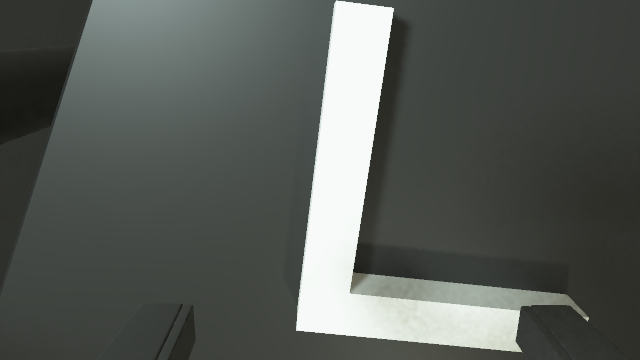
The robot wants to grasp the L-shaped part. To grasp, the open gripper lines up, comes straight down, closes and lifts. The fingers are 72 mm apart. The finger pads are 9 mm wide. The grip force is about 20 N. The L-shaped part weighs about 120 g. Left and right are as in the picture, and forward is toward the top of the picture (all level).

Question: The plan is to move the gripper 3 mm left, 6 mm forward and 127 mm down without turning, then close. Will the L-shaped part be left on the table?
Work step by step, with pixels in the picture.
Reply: Open fingertips: [251, 155] and [404, 156]
Their height above the table: 6 mm
Way in: clear.
The fingers overlap it by 16 mm from their tips.
Width at the pads: 22 mm
Once gripped, the pads press on it head-on.
Weight: about 120 g
Center of mass: [394, 240], 49 mm horizontally from the middle of where it's gripped
The pads can hold that.
Answer: No

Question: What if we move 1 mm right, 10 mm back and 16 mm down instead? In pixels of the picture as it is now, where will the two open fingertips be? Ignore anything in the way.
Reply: [216, 318] and [491, 319]

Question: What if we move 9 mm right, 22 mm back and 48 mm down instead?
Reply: [262, 295] and [478, 296]

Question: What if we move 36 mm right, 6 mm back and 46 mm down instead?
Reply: [344, 253] and [569, 254]

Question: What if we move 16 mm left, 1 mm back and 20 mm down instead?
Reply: [153, 282] and [425, 283]
